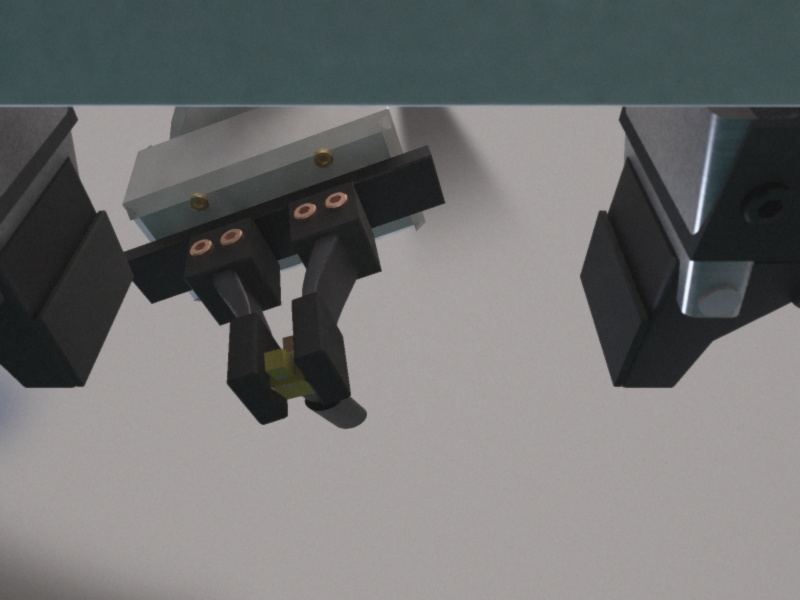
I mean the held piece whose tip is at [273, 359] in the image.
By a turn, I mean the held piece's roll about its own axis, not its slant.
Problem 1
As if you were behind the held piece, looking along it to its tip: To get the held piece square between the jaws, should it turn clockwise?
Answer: yes
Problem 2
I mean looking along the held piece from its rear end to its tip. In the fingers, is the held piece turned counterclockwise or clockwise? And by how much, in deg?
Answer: counterclockwise, 5 deg
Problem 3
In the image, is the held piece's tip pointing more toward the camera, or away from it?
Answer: toward
